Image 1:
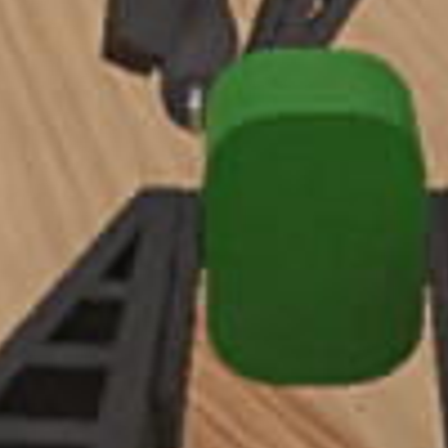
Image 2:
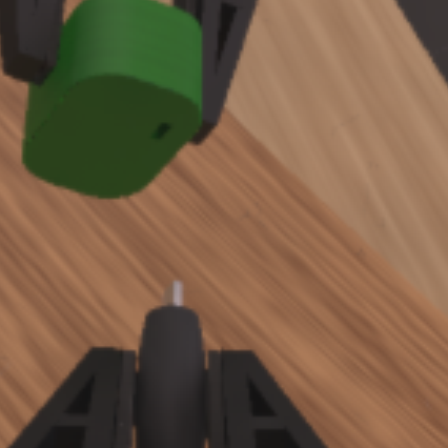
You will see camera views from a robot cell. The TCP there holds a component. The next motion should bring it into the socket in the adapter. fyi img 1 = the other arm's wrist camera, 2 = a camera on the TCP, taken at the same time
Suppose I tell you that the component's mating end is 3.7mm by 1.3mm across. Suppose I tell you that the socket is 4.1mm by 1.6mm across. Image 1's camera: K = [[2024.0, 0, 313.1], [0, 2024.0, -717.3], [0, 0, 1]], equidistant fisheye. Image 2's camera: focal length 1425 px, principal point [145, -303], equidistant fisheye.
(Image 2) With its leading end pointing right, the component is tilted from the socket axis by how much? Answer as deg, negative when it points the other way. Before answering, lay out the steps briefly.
Leading end at [172, 287]
20 mm back along its center line: [170, 412]
If it were straight, that would be at [170, 412]
The difference has a component of 0.0 px right
At about 7.65 px/mm, that's 0.0 / 7.65 = 0.0 mm
Its rear end leans asin(0.0 / 20) = 0° that way
Answer: 0
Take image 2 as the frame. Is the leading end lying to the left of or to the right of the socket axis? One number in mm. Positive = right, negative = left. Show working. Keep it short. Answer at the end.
Leading end at [172, 287], socket at [161, 131]
Gap along the axis ≈ 20.6 mm
Pushed straight in, it lands at [174, 171]
Its miss has a component of 14.4 px right
Scale that way ≈ 6.85 px/mm
Offset = 14.4 / 6.85 = 2.1 mm
Answer: 2.1
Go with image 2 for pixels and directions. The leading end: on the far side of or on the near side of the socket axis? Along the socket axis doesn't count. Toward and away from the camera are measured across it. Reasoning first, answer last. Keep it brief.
Image 2: leading end at [172, 287], socket at [161, 131]
Image 1: leading end at [195, 121], socket at [254, 132]
Let g be the gap along the axis, d the offset away from image 2's camera, and s the offset to the right in image 2
s ≈ 2.1 mm
In image 2 it looks 22.2 mm out along the axis: 0.79 g + 0.61 d = 22.2
In image 1 it looks 1.3 mm out along the axis: 0.41 g - 0.81 d + 0.42 s = 1.3
Solving: g = 20.5 mm, d = 9.9 mm
Answer: far side
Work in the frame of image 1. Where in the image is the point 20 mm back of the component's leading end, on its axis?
[199, 54]
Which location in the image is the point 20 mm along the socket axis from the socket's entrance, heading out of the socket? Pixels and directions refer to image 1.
[253, 58]
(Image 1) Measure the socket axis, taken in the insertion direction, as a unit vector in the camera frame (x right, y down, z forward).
[0.03, 0.00, -1.00]
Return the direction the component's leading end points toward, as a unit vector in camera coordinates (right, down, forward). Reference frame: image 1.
[0.03, 0.00, -1.00]
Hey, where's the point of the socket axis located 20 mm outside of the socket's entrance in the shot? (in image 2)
[158, 246]
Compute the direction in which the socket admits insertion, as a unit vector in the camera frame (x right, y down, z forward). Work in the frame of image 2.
[0.03, -0.57, 0.82]
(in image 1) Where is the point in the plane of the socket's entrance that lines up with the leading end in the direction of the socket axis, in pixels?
[190, 202]
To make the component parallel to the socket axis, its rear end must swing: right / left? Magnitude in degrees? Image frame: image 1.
0°
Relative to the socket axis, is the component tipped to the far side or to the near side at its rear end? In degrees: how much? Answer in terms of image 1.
0°
